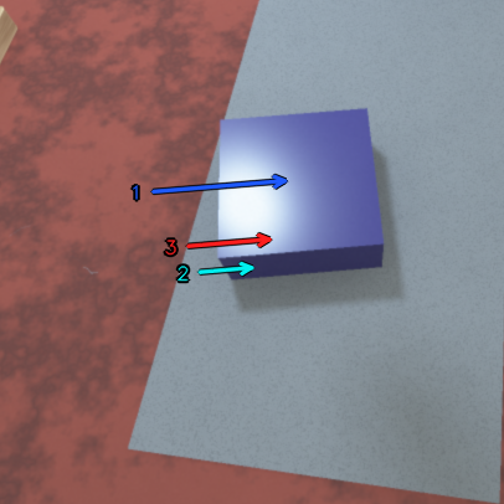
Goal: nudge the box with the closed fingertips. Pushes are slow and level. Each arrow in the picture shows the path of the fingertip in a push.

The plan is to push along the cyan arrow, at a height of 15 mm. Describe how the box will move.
It slides, and turns counterclockwise by about 15° (seen from above).
